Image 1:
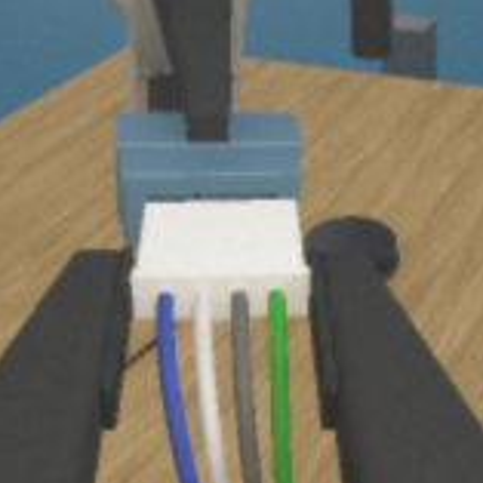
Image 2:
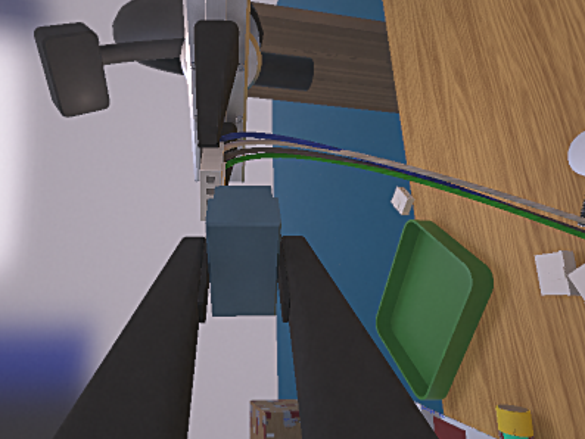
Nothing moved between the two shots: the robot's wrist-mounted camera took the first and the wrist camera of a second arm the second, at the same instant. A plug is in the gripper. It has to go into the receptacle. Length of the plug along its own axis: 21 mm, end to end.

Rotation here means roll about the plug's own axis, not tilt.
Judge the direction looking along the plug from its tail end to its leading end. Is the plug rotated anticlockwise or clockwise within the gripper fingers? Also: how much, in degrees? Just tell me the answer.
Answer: 2.4° anticlockwise

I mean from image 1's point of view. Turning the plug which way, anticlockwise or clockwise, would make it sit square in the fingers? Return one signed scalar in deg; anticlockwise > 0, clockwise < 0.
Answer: -2.4

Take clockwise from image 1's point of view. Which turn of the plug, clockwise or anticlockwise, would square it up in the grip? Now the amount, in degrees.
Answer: 2.4° clockwise

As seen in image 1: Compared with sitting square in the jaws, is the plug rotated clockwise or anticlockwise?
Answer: anticlockwise
